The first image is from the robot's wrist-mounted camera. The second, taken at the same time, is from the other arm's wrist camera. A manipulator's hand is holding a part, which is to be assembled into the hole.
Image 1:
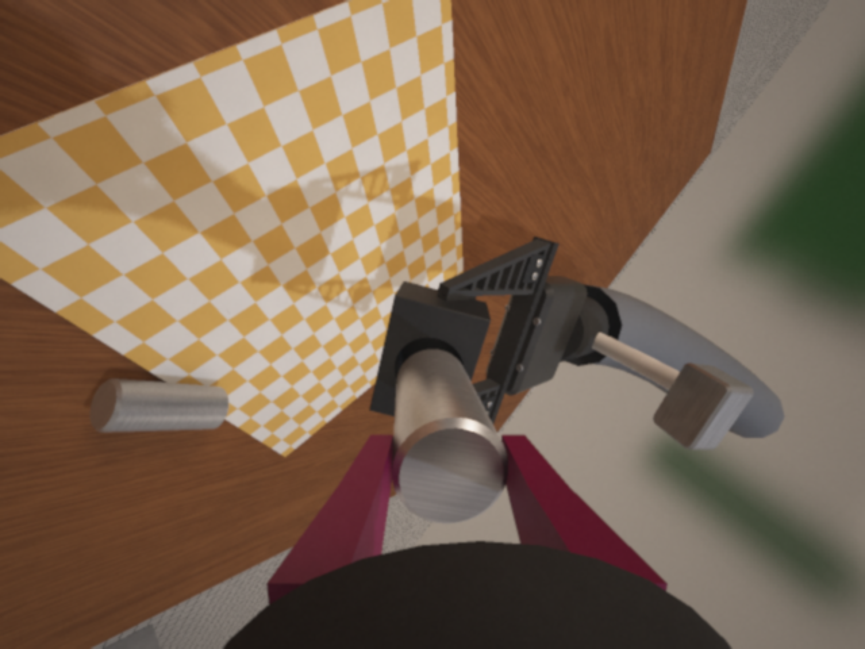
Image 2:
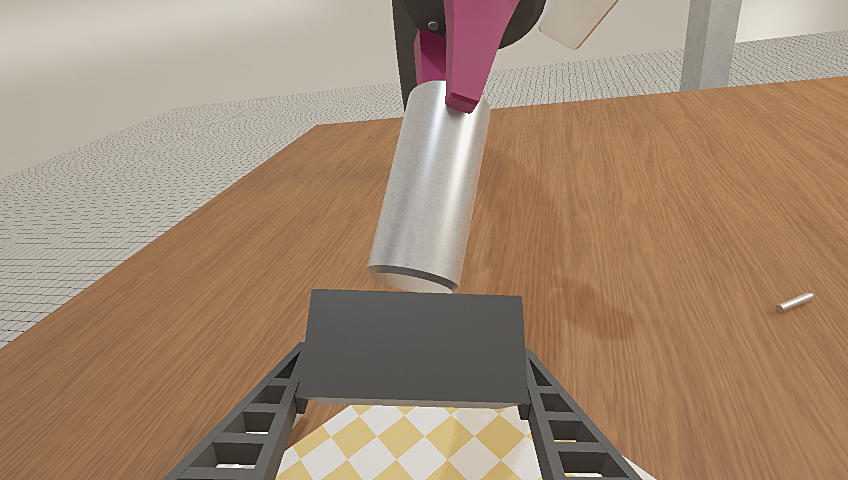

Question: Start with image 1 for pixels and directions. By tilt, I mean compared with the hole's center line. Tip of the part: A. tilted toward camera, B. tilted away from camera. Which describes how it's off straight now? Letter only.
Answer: B
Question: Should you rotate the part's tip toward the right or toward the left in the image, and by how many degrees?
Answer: Toward the right, 7°
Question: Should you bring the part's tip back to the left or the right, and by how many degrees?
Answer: The right, 7°
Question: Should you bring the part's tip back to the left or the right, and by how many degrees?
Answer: The right, 7°
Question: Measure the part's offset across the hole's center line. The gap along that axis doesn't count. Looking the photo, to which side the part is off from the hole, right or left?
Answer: Right
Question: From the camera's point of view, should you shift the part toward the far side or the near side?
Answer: The near side
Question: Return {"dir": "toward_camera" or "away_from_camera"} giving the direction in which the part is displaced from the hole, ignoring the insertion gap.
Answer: {"dir": "away_from_camera"}
